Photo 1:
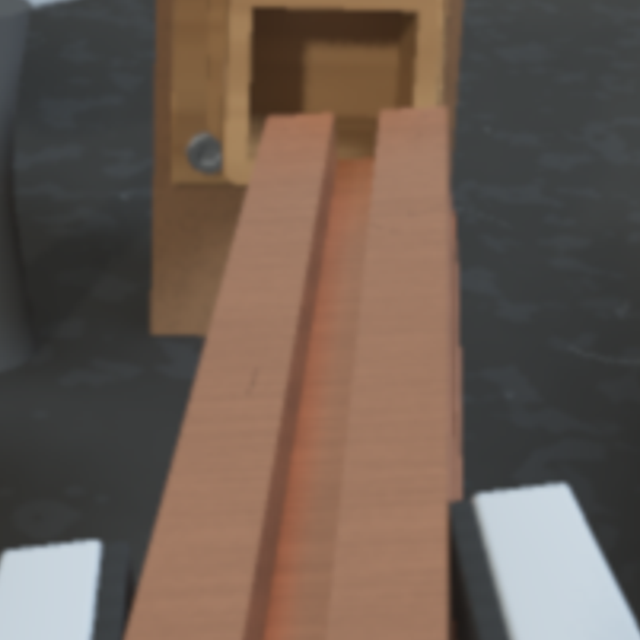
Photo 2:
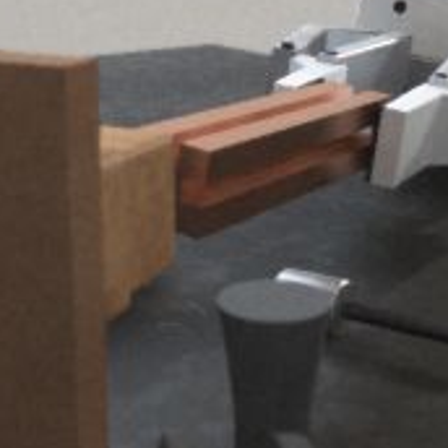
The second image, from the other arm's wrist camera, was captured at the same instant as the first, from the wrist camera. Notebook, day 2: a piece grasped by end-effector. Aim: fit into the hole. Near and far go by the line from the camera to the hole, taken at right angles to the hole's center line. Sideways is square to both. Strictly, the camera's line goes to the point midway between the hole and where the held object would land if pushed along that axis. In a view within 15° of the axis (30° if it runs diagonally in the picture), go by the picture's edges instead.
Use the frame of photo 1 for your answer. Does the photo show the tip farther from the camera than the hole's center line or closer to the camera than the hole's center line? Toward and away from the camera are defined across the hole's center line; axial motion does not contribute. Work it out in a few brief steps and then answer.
Photo 1: tip at [364, 194], hole at [332, 88]
Photo 2: tip at [165, 183], hole at [113, 194]
Let g be the gap along the axis, d the offset away from photo 1's camera, and s the offset to the right in photo 1
s ≈ 1.0 mm
In photo 1 it looks 12.5 mm out along the axis: 0.31 g + 0.95 d - 0.01 s = 12.5
In photo 2 it looks 11.0 mm out along the axis: 0.57 g - 0.56 d - 0.6 s = 11.0
Solving: g = 25.2 mm, d = 4.9 mm
Final answer: Farther
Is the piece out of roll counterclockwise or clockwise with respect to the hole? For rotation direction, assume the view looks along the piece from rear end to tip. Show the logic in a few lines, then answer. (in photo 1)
Across its tip, its midline runs from [275, 199] to [452, 189]
Matched to the hole, that would run from [275, 189] to [452, 200]
So it's rolled about 7° counterclockwise
Final answer: Counterclockwise
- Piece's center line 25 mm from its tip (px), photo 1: [353, 292]
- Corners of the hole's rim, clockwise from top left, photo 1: [251, 6], [419, 10], [409, 167], [246, 164]
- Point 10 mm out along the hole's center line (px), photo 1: [337, 113]
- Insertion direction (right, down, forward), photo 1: [-0.11, -0.31, 0.95]
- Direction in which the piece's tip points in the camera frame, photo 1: [0.02, -0.33, 0.94]
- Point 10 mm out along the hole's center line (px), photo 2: [139, 181]
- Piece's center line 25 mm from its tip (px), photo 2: [226, 163]
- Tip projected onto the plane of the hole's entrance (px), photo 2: [104, 214]
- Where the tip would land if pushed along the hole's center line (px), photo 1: [347, 122]
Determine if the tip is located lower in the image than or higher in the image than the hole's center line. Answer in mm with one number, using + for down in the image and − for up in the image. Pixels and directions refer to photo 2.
2.8
